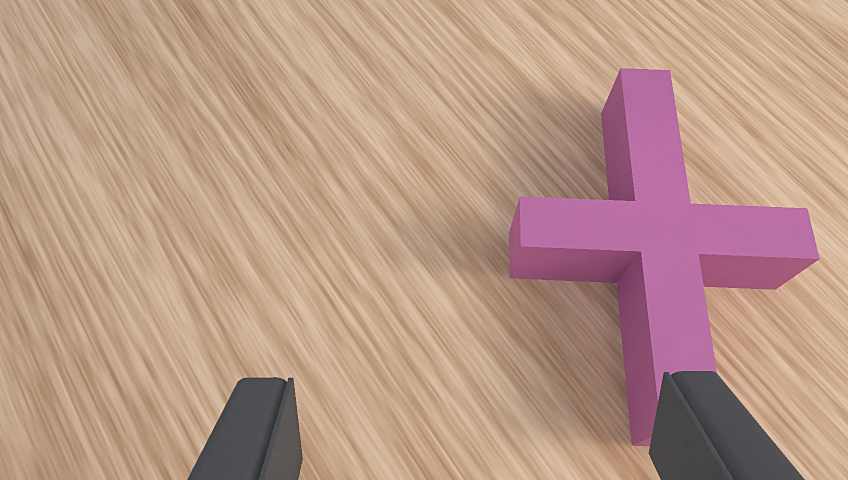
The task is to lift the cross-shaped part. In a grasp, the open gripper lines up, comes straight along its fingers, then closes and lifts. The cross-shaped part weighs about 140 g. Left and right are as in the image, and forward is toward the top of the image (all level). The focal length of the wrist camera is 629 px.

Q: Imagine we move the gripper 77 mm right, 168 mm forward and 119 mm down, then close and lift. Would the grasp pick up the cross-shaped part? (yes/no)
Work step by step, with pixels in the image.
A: Open fingertips: (544, 83) and (677, 82)
Their height above the table: 12 mm
Way in: clear.
The fingers overlap it by 41 mm from their tips.
Width at the pads: 20 mm
Once gripped, the pads press on it head-on.
Weight: about 140 g
Center of mass: (652, 244)
The pads can hold that.
Answer: yes

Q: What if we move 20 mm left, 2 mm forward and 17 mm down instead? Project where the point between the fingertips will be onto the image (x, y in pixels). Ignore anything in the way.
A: (369, 421)

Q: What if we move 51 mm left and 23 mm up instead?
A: (123, 387)

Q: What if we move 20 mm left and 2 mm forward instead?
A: (361, 401)

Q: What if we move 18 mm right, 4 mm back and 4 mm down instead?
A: (580, 442)

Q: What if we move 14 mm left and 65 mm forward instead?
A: (400, 107)

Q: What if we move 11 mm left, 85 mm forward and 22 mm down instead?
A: (415, 93)

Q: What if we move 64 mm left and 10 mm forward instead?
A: (113, 355)

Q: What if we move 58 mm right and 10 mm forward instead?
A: (801, 360)
